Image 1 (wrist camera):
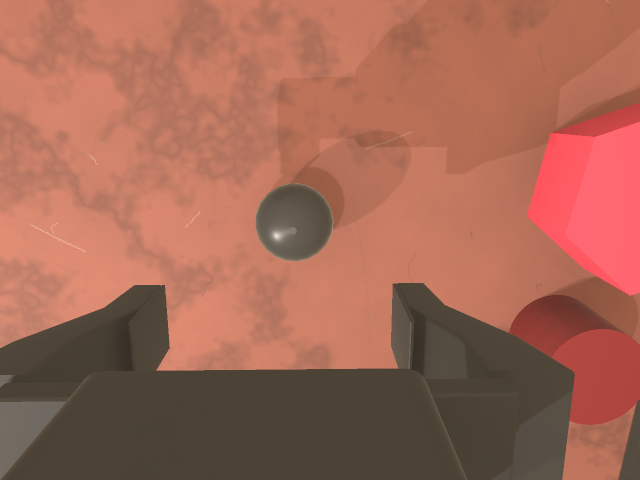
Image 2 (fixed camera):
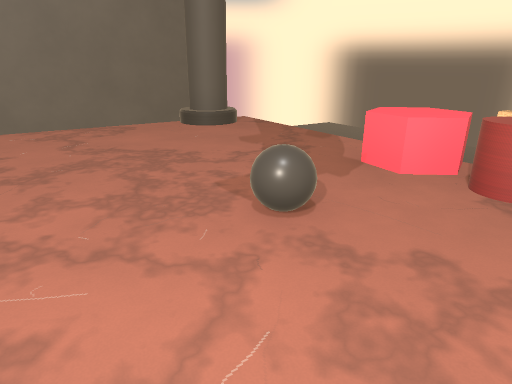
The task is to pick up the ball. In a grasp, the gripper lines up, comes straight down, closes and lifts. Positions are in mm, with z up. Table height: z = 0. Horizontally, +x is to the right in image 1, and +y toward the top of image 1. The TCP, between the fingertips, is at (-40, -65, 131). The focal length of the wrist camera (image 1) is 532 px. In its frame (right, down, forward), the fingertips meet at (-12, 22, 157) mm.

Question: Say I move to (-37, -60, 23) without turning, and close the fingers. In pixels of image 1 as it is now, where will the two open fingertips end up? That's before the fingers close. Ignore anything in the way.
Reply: (232, 224) and (367, 223)

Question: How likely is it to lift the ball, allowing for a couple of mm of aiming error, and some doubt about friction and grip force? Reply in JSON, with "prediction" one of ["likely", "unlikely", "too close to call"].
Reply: {"prediction": "likely"}

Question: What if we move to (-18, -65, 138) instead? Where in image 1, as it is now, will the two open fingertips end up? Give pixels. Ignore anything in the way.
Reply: (239, 325) and (472, 323)

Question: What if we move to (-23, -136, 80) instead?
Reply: (252, 428) and (409, 426)

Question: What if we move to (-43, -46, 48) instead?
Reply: (208, 204) and (358, 203)
